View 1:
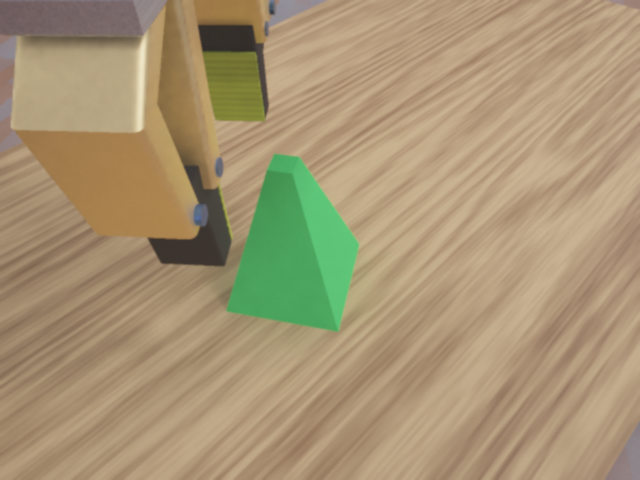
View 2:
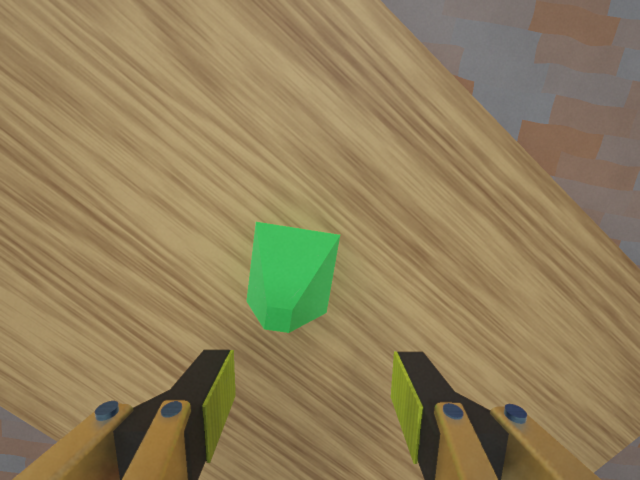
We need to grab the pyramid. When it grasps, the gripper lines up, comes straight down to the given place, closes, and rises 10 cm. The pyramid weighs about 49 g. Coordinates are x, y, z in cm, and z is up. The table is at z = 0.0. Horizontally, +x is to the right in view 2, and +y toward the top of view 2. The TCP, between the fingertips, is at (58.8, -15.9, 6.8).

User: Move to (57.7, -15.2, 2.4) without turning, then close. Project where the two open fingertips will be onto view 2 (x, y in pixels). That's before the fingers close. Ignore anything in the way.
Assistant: (236, 301) and (347, 303)

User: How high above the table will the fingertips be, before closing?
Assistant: 2.4 cm

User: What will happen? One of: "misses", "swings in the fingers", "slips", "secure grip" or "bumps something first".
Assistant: secure grip
